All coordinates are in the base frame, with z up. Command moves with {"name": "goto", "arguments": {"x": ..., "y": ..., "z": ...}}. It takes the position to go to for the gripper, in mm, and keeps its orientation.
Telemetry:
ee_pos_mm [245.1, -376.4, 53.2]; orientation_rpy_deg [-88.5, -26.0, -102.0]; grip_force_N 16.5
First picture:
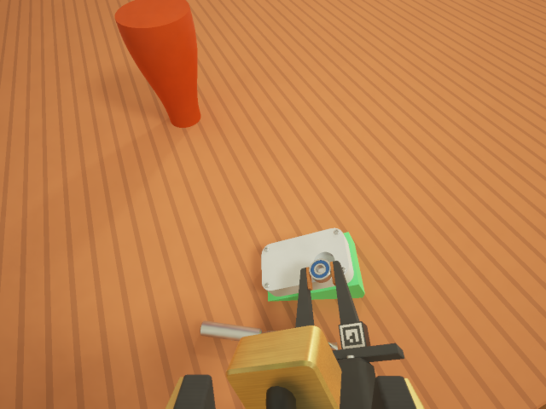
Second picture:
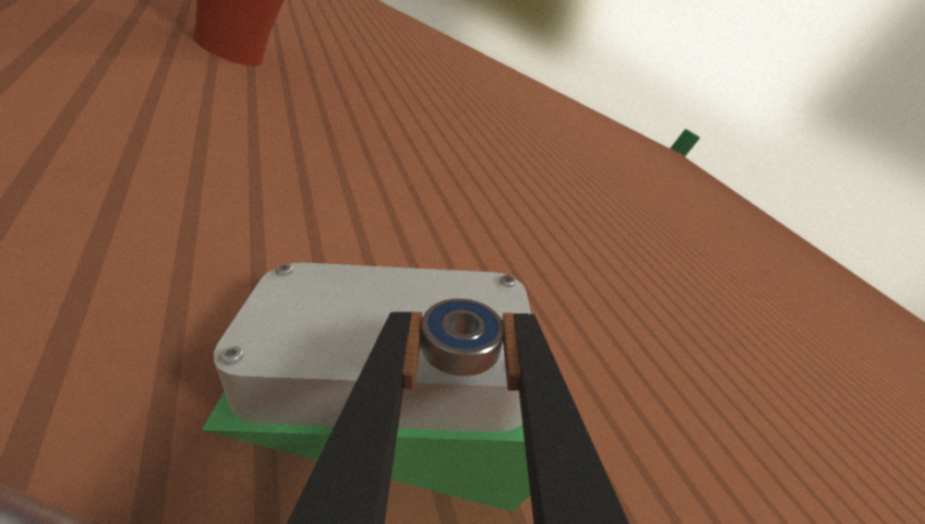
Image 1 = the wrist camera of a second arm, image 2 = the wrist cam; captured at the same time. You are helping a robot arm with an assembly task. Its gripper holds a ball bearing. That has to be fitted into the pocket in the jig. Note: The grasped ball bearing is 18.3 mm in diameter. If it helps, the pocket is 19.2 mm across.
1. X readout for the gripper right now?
245.1
